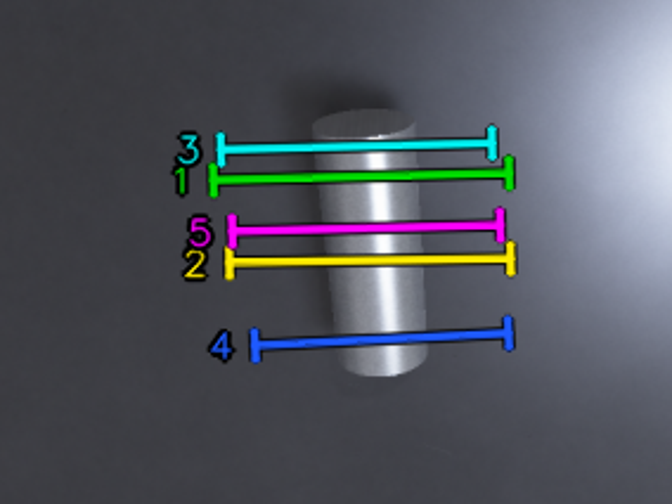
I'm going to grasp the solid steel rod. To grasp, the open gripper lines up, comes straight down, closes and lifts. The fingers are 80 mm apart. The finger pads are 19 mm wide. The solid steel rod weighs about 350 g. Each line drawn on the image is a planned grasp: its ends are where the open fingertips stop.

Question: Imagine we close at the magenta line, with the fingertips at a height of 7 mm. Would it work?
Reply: Yes.
